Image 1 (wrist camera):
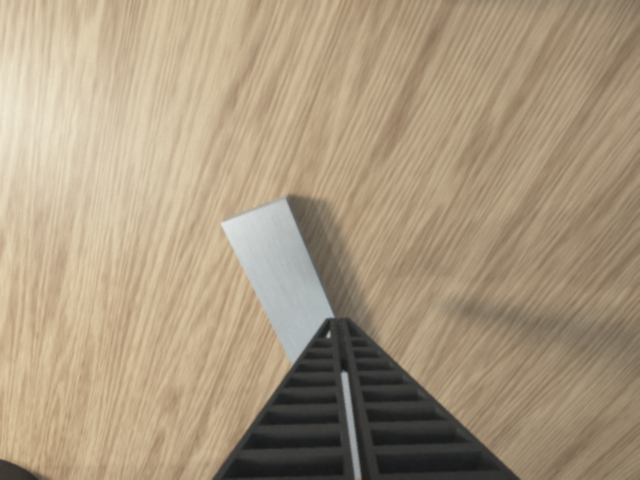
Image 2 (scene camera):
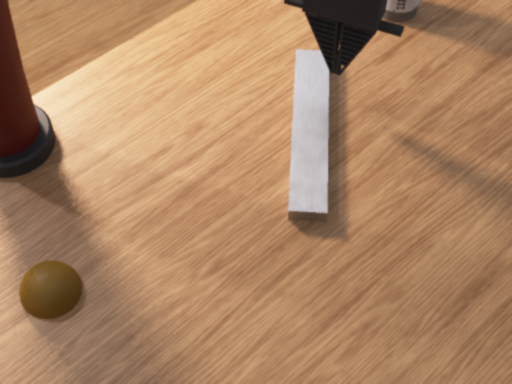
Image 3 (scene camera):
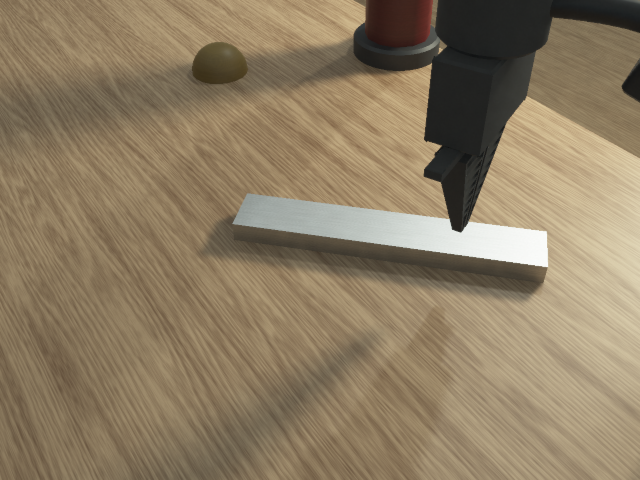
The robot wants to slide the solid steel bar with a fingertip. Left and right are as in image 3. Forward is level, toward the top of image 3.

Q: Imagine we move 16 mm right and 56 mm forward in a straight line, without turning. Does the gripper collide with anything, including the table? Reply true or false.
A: false
